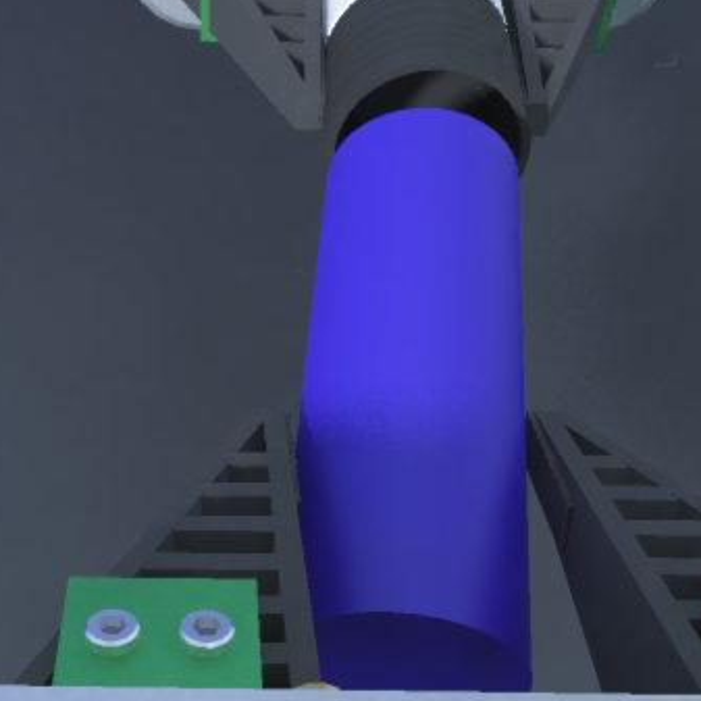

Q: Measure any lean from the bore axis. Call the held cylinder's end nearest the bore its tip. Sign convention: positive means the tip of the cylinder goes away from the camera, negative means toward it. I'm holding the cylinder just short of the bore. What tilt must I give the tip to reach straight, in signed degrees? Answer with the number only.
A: 5
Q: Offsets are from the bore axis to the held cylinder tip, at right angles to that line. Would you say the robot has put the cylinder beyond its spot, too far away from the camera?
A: No
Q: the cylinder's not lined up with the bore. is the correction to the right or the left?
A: to the right
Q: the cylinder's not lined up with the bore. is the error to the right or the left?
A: to the left
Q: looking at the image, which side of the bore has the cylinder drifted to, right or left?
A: left
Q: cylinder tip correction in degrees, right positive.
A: -6
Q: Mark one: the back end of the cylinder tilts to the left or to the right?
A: left
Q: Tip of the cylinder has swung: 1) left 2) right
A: 2
